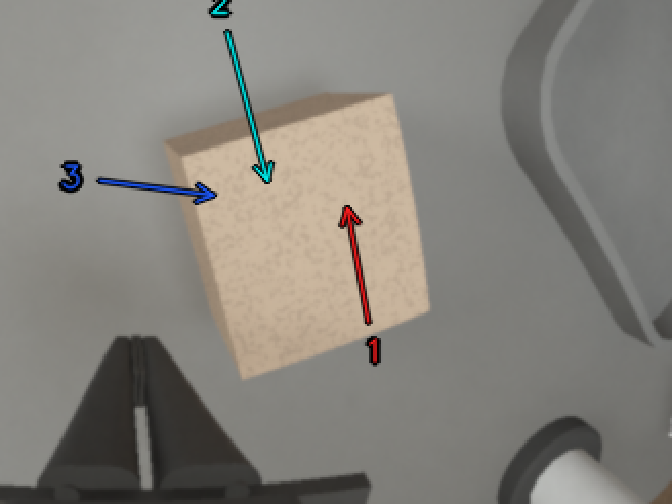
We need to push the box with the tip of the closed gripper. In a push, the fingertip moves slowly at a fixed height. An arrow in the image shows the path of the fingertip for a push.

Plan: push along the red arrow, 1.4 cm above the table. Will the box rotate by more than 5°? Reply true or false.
true
